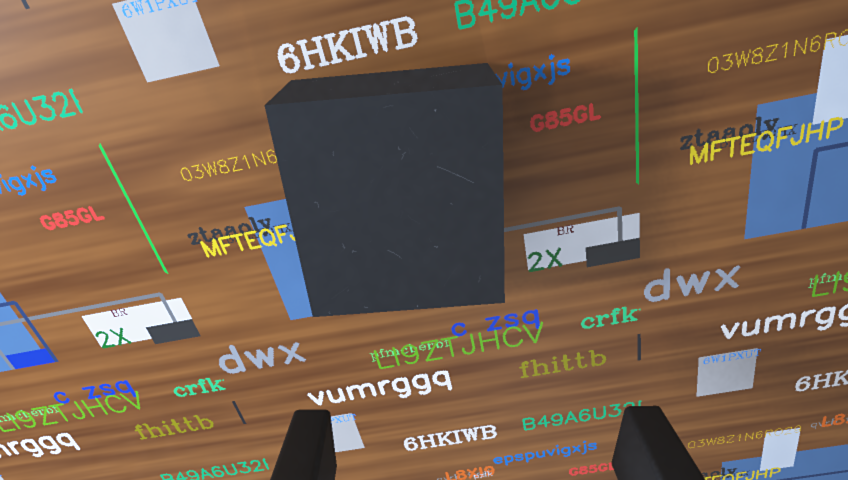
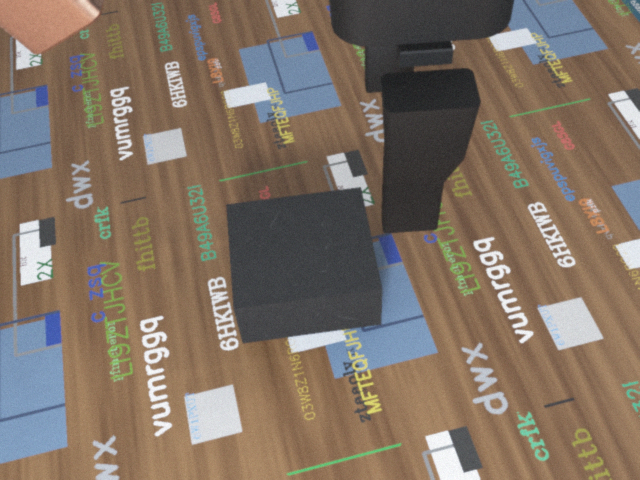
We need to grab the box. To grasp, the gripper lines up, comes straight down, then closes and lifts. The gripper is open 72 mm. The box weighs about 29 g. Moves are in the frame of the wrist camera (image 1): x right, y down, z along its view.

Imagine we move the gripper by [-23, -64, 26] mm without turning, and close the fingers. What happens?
It's held firmly, and lifts cleanly.

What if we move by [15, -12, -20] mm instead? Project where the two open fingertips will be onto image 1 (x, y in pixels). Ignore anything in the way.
[386, 422] and [720, 418]

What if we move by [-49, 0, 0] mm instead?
[138, 440] and [422, 437]
